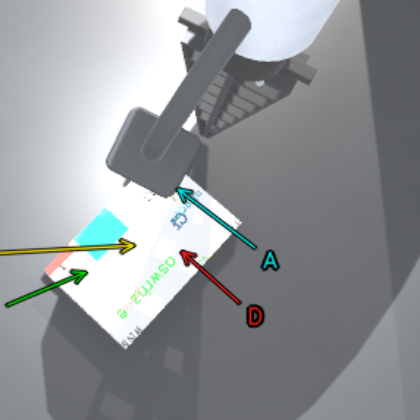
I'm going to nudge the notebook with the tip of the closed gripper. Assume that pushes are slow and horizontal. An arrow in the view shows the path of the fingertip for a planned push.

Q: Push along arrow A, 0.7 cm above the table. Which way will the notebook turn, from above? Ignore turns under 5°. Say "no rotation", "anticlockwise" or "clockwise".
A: anticlockwise
